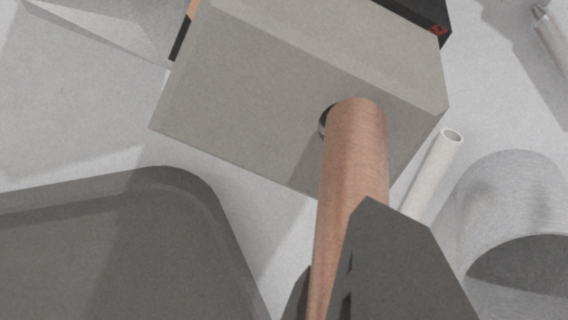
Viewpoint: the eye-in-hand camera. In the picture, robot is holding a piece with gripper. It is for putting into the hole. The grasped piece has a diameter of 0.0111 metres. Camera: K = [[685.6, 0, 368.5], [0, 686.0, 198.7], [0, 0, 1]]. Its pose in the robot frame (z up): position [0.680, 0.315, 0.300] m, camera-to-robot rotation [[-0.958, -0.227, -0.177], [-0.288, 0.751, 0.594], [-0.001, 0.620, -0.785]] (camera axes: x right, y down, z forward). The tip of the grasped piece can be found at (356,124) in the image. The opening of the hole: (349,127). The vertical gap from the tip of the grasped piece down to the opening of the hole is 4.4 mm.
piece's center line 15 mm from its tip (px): (354,173)
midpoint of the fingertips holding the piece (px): (359,255)
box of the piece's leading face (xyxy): [325, 97, 386, 149]
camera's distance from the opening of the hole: 13.0 cm
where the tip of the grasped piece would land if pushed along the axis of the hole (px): (356,111)
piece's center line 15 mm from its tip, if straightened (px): (355,173)

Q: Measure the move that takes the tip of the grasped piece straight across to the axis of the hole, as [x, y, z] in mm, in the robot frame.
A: [0.4, 3.8, 0.0]

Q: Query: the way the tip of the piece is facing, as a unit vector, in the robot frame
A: [0.00, 0.00, -1.00]

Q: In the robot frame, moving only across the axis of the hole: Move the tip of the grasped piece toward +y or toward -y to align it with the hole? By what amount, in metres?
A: 0.0038 m +y

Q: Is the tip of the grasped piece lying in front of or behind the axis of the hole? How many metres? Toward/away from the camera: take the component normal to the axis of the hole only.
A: 0.0036 m in front

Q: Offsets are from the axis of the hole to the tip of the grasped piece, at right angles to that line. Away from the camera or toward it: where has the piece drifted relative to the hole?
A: Toward it

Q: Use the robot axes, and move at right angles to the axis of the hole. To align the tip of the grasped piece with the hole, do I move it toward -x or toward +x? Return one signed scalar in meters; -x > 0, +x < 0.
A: -0.0004
